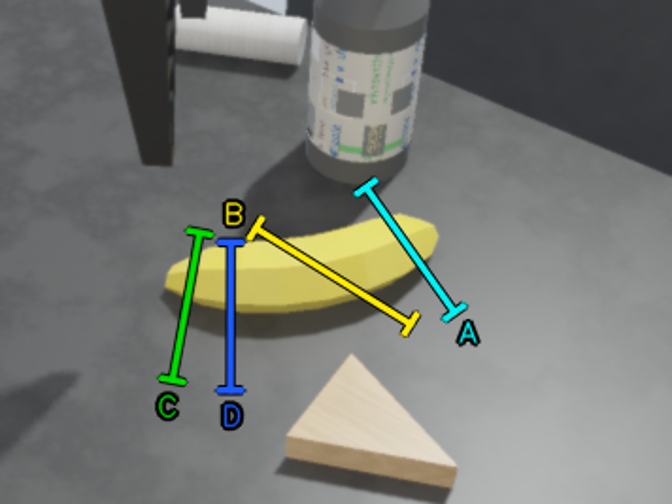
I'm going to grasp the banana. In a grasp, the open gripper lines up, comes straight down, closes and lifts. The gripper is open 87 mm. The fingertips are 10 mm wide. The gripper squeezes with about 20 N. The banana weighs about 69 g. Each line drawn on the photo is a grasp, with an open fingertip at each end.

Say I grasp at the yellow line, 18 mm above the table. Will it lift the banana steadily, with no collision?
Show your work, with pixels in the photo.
Open fingertips: (255, 228) and (410, 324)
Way in: clear.
The fingers overlap it by 11 mm from their tips.
They meet a corner or a slope.
That's too steep for friction to hold.
Answer: No.
